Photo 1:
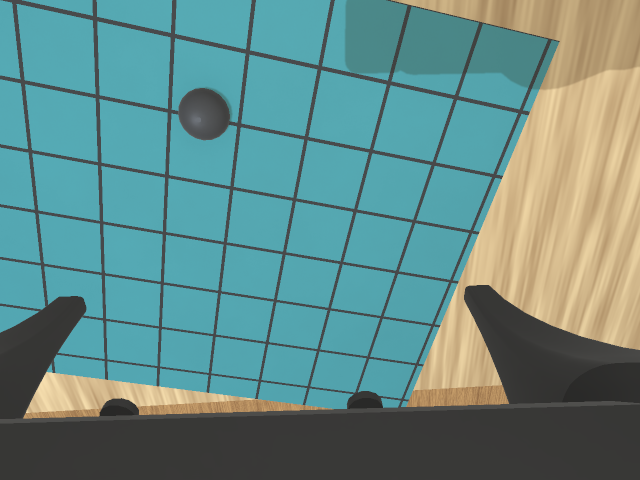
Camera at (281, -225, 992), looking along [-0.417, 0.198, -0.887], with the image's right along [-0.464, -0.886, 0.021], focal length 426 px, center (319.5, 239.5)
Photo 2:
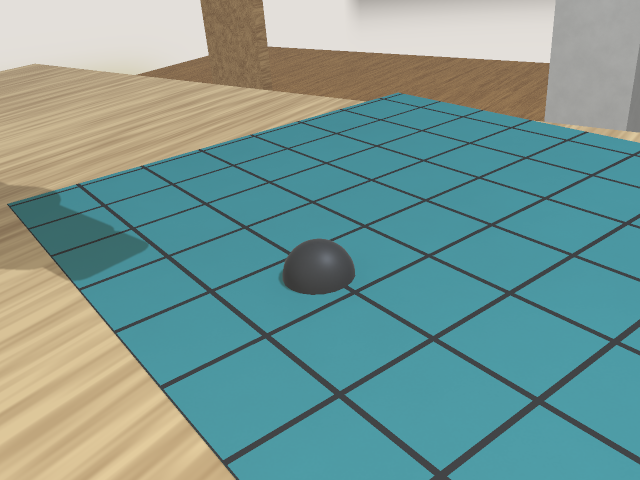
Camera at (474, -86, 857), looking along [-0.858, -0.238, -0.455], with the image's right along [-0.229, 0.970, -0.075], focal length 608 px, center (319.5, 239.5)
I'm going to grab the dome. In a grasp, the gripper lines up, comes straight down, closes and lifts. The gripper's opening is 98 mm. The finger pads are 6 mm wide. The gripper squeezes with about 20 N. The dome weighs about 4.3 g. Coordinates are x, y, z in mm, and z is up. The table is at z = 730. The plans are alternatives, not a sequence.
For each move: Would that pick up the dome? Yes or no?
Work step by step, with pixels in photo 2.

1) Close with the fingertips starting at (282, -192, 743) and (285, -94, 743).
Open fingertips: (193, 262) and (443, 280)
Their height above the table: 13 mm
Way in: clear.
Between the pads: nothing. They close 7 mm to the side of it.
Answer: No

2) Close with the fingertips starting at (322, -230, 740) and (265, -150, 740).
Open fingertips: (51, 317) and (305, 252)
Their height above the table: 10 mm
Way in: a finger hits the dome at (317, 241).
Answer: No
